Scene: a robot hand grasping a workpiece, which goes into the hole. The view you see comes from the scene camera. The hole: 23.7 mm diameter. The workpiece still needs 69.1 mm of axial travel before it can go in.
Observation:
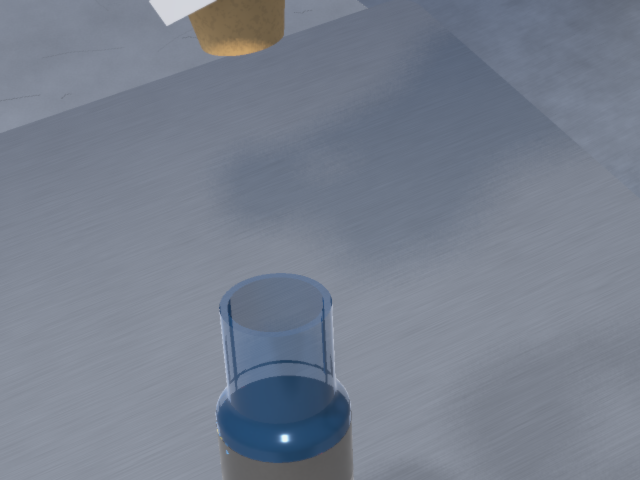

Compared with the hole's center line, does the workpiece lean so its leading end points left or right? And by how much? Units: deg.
6 degrees right

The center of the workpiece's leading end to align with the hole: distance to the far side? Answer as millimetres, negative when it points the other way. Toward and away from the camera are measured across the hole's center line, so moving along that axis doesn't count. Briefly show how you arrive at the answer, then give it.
Leading end at [242, 39], hole at [275, 303]
Gap along the axis ≈ 69.1 mm
Pushed straight in, it lands at [263, 304]
Its miss has a component of 0.2 px to the near side
Scale that way ≈ 2.3 px/mm
Offset = 0.2 / 2.3 = 0.1 mm
Final answer: 0.1

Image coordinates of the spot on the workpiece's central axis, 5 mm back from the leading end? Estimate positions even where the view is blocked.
[238, 17]

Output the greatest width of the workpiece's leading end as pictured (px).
84

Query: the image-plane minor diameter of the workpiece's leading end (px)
30

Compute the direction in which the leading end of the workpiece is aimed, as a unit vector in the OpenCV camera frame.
[0.14, 0.85, 0.51]
